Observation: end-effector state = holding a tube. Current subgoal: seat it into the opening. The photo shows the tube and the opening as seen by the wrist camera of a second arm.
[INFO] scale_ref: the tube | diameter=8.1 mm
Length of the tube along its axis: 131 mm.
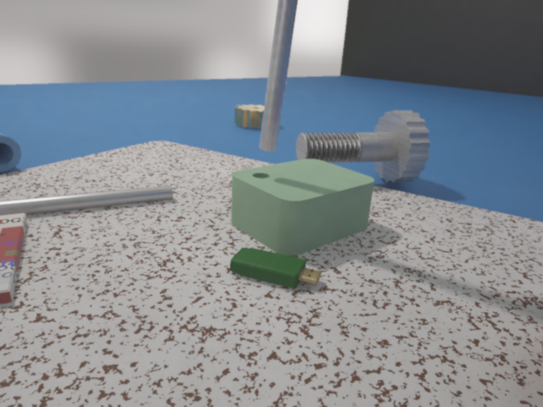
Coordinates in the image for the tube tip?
[267, 148]
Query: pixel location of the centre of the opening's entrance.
[261, 175]
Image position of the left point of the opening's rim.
[252, 175]
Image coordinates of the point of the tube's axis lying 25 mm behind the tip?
[275, 93]
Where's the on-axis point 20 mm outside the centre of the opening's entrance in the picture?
[262, 134]
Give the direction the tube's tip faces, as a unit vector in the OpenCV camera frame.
[-0.14, 0.90, 0.41]
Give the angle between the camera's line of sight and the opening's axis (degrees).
72
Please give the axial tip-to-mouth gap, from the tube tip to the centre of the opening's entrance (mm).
14
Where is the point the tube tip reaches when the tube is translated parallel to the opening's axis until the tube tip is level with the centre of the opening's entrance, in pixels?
[266, 176]
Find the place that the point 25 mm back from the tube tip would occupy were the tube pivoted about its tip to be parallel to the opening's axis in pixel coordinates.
[270, 93]
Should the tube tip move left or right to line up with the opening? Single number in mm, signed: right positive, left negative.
-3
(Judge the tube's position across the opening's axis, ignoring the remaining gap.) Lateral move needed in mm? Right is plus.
-3 mm
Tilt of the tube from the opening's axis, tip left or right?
left
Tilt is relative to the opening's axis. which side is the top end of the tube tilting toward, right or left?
right
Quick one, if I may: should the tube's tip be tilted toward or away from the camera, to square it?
Toward
